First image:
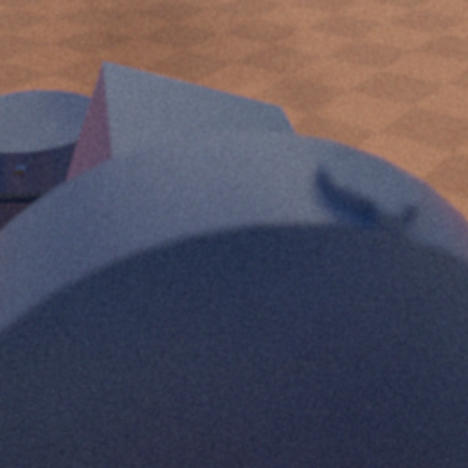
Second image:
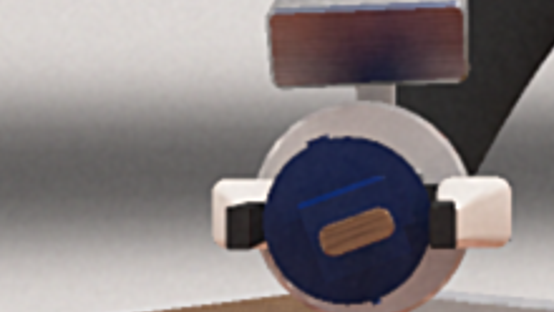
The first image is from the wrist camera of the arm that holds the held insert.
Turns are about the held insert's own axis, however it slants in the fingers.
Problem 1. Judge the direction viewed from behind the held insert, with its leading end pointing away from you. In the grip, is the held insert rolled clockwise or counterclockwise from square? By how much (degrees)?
19° clockwise

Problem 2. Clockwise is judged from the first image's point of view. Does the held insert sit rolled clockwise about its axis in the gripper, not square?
yes

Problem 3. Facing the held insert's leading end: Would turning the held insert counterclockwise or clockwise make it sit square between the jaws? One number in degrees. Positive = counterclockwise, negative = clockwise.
-19

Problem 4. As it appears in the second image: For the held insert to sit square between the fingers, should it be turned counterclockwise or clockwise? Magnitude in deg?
19° clockwise
